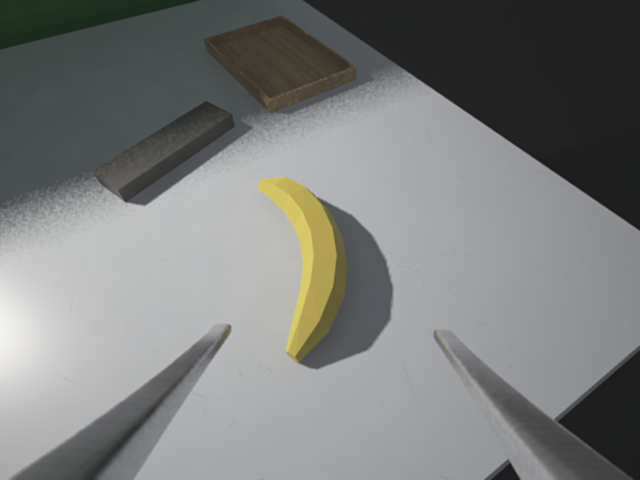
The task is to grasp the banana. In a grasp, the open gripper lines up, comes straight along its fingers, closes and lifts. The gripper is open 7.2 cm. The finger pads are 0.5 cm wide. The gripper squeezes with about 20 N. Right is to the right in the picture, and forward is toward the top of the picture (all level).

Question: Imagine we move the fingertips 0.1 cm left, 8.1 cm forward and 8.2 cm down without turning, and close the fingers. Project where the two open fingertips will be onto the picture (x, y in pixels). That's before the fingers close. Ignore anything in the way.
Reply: [273, 264] and [381, 267]

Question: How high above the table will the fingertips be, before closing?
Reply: 1.2 cm

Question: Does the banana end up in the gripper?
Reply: Yes

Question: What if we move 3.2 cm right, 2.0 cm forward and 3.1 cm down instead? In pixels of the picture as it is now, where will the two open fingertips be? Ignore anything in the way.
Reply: [321, 315] and [481, 319]

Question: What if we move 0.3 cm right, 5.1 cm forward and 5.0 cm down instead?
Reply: [268, 278] and [401, 281]

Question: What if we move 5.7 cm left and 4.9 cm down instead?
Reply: [130, 372] and [284, 377]

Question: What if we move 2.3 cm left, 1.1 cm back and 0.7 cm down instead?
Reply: [168, 365] and [369, 371]

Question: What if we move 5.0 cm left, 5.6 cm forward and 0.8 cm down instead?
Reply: [146, 223] and [299, 226]

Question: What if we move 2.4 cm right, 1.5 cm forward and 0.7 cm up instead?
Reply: [299, 282] and [497, 286]

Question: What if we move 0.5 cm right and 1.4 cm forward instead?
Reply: [250, 295] and [440, 299]

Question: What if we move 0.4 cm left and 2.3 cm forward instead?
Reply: [230, 273] and [413, 277]
